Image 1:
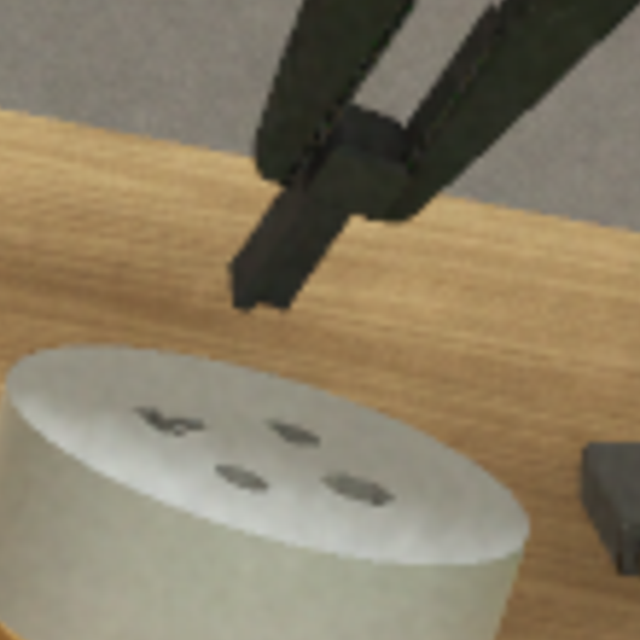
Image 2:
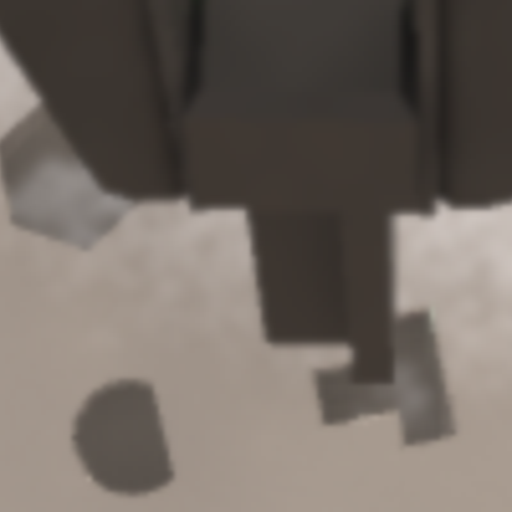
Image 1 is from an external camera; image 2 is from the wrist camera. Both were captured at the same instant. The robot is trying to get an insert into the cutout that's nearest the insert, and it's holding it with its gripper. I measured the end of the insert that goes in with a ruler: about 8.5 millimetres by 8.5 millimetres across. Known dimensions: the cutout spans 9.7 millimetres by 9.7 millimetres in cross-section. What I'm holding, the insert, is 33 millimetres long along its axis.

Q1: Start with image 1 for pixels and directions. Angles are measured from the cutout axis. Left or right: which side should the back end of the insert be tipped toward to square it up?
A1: Left
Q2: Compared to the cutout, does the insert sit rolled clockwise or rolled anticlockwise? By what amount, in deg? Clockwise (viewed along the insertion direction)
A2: 14° clockwise
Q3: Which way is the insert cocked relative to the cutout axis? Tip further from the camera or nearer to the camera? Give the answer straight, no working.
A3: Further
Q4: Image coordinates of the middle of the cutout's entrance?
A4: [175, 421]
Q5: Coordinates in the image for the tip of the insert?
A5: [257, 296]
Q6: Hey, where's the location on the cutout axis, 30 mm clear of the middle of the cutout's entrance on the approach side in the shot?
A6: [235, 223]
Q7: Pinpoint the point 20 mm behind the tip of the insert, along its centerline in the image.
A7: [326, 196]
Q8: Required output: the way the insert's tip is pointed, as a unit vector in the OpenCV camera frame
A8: [-0.54, 0.66, 0.52]
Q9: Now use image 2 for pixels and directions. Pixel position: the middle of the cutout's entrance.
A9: [381, 385]
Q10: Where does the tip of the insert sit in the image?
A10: [330, 324]
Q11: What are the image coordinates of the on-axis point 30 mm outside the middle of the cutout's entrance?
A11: [425, 354]
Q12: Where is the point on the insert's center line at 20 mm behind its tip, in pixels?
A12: [315, 149]
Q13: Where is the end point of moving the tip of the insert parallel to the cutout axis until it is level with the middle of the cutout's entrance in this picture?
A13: [311, 350]
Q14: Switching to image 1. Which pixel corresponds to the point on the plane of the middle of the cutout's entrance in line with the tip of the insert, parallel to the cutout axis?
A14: [215, 434]
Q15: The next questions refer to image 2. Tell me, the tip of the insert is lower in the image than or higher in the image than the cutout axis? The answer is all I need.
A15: Higher
